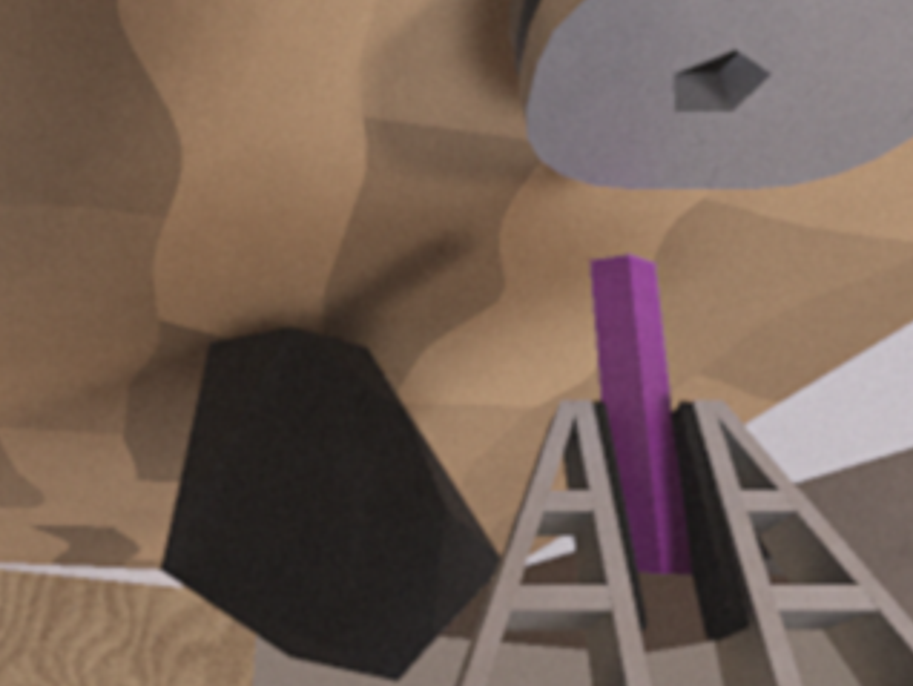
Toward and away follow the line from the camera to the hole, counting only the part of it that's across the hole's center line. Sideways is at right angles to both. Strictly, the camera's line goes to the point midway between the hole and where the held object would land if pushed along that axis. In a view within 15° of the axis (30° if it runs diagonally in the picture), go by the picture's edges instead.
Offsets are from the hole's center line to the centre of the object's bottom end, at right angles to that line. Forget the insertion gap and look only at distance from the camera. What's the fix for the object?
Move it toward the camera.
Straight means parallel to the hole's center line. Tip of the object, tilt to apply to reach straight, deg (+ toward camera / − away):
-10°
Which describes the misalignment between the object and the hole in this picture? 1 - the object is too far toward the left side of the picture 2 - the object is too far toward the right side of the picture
1
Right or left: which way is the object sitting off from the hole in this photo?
left
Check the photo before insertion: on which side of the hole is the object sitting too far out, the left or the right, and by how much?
The left, 14.8 mm
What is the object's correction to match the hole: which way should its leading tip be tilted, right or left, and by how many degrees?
Left, 7 degrees
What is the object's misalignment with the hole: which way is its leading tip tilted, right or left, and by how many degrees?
Right, 7 degrees
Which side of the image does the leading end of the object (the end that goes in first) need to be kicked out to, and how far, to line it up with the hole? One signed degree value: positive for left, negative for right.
7°
